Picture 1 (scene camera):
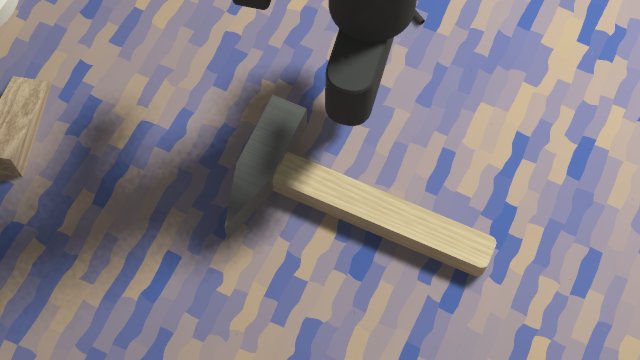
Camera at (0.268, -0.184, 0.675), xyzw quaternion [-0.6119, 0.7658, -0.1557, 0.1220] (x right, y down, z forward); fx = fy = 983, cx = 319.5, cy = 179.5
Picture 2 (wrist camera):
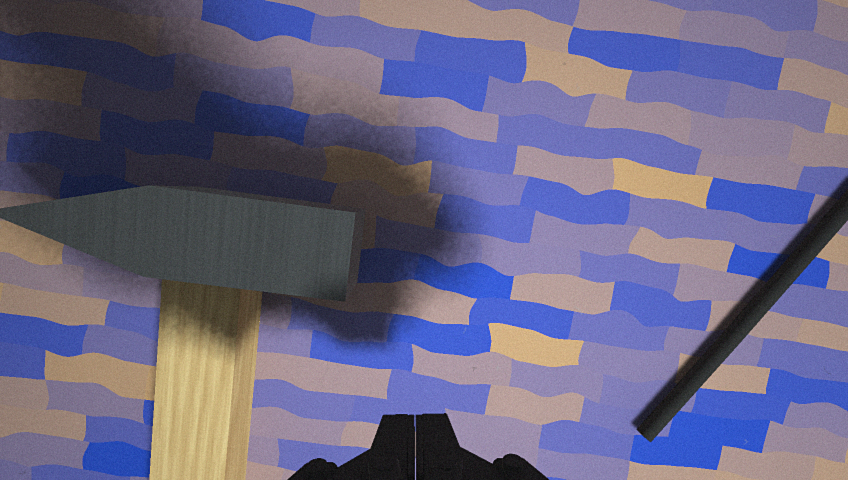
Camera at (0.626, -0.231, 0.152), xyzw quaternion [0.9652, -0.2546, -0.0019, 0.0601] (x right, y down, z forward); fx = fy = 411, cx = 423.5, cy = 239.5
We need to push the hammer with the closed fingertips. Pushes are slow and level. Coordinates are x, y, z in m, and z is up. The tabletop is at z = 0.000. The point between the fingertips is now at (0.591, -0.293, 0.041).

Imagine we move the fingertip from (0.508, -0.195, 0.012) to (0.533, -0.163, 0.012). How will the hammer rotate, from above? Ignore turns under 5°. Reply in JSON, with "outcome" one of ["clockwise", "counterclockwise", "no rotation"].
{"outcome": "clockwise"}
